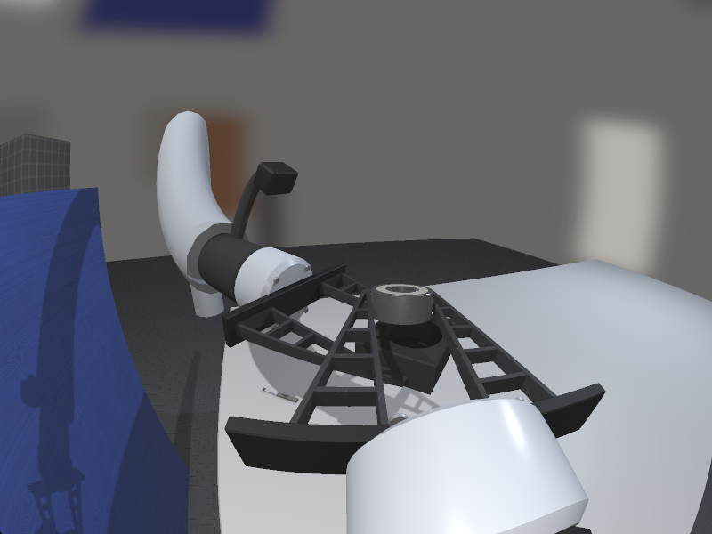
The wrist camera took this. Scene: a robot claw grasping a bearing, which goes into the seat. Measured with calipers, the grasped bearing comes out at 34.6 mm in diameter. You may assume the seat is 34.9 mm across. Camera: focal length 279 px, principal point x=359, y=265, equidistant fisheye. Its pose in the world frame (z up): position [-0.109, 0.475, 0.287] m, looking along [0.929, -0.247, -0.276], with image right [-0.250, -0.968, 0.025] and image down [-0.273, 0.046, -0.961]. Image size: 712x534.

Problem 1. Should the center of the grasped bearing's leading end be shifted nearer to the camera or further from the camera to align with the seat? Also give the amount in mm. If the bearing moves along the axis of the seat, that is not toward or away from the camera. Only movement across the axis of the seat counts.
Further, 2.8 mm
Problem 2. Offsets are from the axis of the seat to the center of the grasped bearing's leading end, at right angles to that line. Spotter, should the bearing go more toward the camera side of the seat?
No
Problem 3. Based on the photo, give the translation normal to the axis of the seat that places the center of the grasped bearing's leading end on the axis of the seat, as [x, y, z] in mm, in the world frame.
[-1.2, -8.8, 0.1]
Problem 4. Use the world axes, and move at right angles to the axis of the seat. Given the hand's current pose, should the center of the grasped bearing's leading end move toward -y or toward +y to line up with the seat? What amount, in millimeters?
-y, 8.8 mm
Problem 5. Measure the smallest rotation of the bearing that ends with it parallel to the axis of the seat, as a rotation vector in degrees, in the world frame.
[-3, -11, 0]
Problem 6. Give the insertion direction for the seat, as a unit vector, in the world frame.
[0.03, -0.02, -1.00]
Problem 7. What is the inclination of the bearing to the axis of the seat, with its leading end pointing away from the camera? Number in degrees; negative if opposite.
-11
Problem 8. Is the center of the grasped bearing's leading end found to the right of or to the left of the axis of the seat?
Left
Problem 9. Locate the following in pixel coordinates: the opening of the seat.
x=413, y=331
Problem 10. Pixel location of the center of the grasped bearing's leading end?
x=401, y=314
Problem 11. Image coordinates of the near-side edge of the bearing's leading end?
x=399, y=324
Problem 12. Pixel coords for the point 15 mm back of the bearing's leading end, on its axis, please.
x=402, y=289
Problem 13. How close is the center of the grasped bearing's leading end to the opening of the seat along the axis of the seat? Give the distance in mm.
12.1 mm
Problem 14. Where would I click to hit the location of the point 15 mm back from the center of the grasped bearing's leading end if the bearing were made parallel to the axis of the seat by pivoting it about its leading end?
x=403, y=290
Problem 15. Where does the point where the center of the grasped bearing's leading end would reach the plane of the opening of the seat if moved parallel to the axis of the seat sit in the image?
x=399, y=332
